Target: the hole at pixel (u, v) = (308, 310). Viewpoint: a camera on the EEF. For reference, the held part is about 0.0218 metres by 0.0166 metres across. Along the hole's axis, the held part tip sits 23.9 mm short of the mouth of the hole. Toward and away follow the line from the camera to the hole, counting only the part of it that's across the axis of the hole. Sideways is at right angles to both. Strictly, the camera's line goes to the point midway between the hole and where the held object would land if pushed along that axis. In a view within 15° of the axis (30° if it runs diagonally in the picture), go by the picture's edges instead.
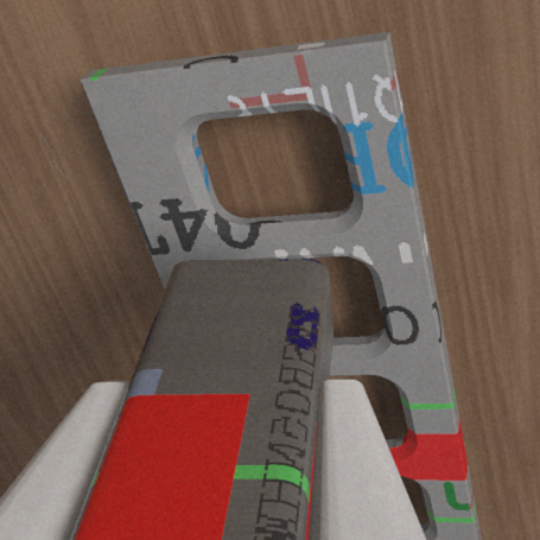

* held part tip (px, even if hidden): (255, 302)
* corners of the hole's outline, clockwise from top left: (228, 269), (365, 260), (386, 350), (257, 354)
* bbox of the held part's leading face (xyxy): [174, 259, 330, 343]
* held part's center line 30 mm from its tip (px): (215, 485)
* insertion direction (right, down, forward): [0.16, -0.51, 0.85]
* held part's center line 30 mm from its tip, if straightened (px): (172, 476)
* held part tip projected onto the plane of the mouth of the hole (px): (297, 214)
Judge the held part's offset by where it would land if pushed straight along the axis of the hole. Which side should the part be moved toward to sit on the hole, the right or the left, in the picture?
right
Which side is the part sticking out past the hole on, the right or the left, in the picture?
left
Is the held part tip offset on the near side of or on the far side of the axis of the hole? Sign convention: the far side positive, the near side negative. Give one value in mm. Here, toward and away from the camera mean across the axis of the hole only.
-19.2
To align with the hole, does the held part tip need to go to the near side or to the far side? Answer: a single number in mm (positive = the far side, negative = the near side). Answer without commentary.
19.2
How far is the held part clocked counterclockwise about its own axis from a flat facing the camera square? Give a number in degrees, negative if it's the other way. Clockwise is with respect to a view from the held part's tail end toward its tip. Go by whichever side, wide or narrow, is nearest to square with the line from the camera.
15.6
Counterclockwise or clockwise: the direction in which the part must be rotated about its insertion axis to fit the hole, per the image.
counterclockwise
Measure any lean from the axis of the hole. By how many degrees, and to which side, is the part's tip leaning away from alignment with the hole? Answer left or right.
9.0 degrees, left
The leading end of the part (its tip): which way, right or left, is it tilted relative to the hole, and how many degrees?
Left, 9.0°
